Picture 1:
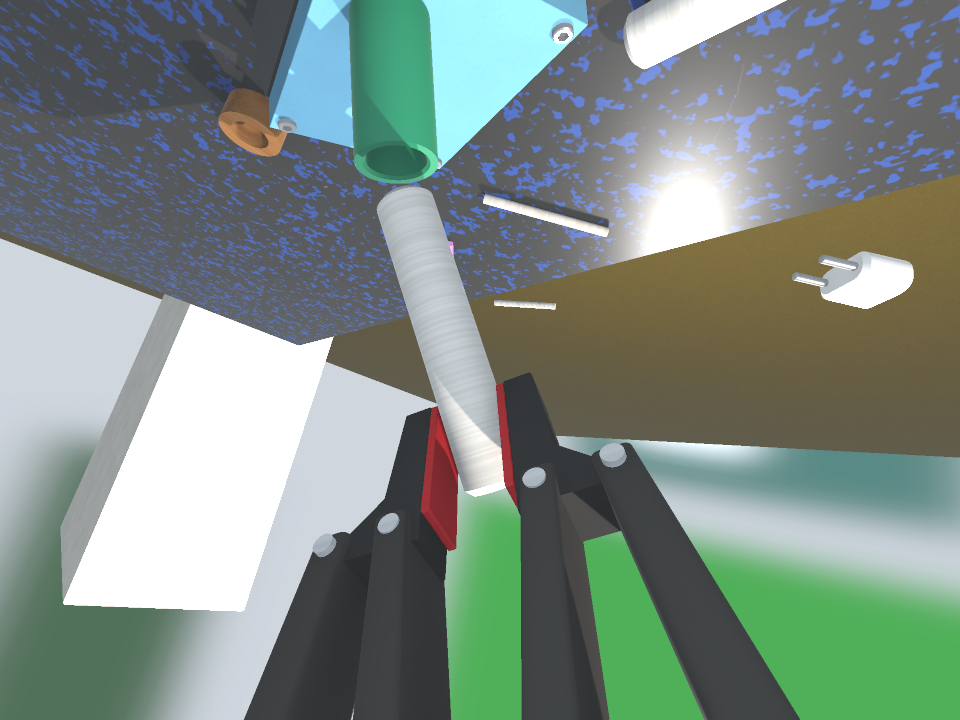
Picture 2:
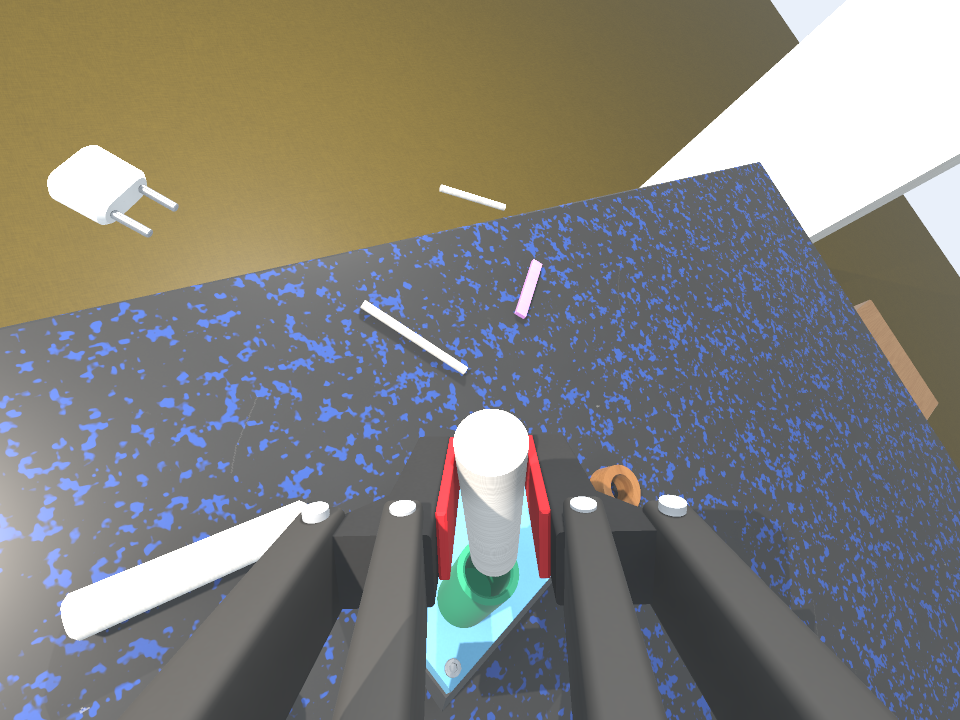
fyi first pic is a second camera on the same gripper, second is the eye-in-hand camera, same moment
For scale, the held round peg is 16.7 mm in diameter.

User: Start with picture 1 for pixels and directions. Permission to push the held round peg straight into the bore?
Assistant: Not yet. Tilt the held round peg's back end 14° left and 6° to the far side, pivoting on its leading end. Move the held round peg 1.4 mm left and 3.3 mm to the near side. Then push it straight in.
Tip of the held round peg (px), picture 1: (403, 198)
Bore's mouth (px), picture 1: (396, 164)
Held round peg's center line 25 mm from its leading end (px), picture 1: (428, 277)
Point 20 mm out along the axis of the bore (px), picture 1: (400, 232)
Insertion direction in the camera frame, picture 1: [-0.06, -0.99, 0.11]
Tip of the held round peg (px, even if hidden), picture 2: (493, 553)
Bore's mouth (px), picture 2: (488, 570)
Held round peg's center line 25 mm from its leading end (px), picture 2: (493, 529)
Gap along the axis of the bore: 8.7 mm
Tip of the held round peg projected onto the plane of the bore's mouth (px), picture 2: (488, 560)
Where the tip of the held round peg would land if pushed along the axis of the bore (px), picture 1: (401, 169)
